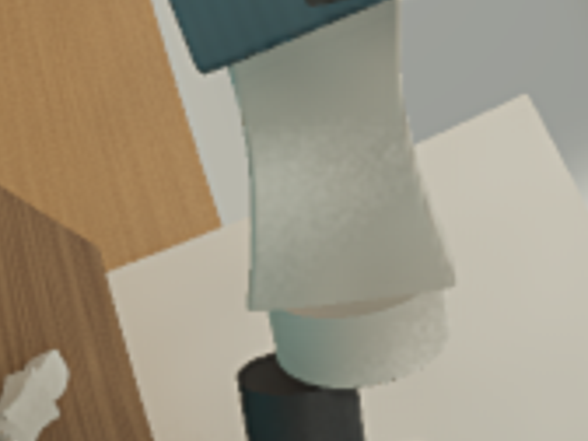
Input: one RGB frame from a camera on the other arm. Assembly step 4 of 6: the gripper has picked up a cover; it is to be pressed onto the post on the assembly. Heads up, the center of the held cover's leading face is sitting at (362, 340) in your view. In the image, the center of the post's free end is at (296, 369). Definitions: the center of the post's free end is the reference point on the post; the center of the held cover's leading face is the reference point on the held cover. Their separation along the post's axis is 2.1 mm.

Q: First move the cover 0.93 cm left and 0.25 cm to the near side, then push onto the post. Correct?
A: Not yet. Swing the cover's rear end 2.4 deg right and 9.4 deg to the far side, pivoting on its leading end. Then make that move, and guide it straight on.
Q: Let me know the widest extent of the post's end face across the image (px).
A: 120 px
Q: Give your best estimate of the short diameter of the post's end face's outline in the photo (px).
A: 46 px
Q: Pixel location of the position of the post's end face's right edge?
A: (355, 362)
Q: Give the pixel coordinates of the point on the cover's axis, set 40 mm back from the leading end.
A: (317, 60)
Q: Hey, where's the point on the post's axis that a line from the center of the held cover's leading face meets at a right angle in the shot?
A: (294, 356)
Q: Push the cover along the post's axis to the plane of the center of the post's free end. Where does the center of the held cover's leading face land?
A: (364, 354)
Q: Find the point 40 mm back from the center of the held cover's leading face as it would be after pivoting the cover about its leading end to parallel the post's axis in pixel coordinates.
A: (327, 49)
